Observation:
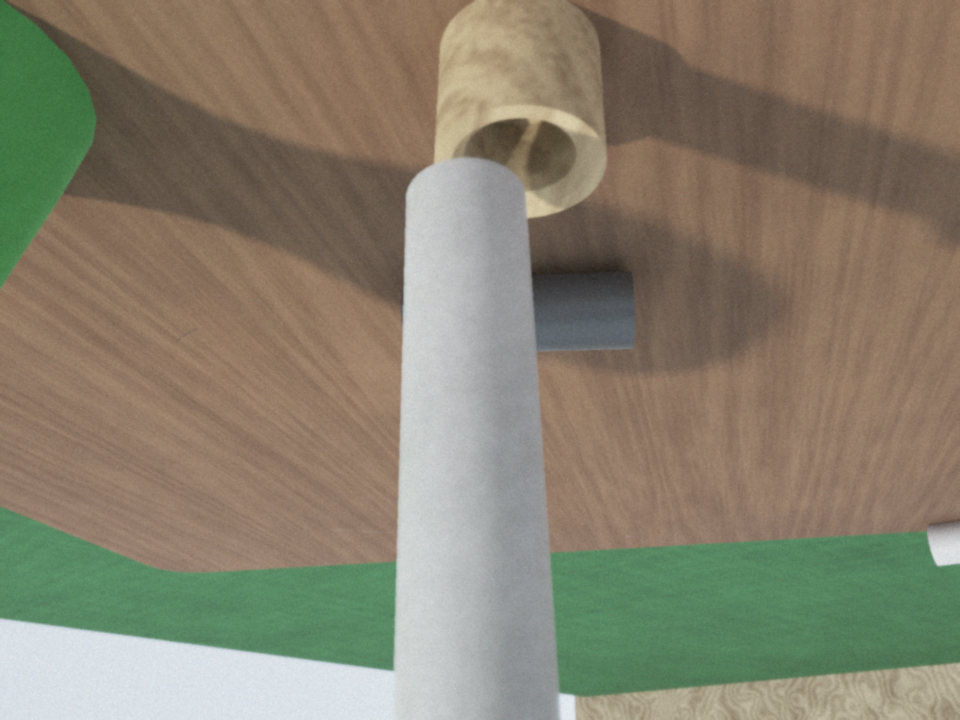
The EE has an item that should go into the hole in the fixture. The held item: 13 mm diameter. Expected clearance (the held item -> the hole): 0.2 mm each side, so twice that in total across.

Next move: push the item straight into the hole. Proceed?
Not yet. Tilt the item's tail end 2 deg left and 4 deg away from the camera, pivoting on its leading end. Shift the item 6.1 mm right and 4.4 mm away from the camera. Then slide it straight in.
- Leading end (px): x=466, y=200
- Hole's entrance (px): x=520, y=166
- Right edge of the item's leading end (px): x=525, y=198
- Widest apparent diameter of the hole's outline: 113 px
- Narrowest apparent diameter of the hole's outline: 74 px
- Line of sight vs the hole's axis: 50 deg
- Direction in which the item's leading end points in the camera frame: [-0.02, -0.86, 0.51]
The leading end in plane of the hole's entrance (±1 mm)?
No
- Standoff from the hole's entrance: 8.4 mm
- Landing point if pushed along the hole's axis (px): x=467, y=140
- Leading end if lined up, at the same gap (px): x=520, y=224
